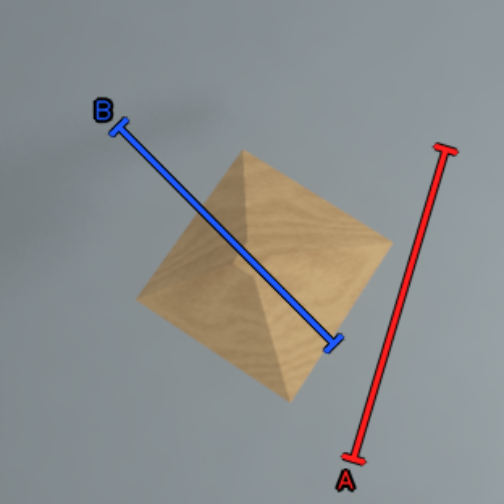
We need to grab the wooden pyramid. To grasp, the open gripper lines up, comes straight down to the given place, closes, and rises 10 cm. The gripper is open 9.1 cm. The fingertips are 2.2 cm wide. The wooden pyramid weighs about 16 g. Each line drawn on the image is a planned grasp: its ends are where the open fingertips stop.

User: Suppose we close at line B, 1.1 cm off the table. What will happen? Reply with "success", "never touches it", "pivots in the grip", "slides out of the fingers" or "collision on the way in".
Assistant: slides out of the fingers
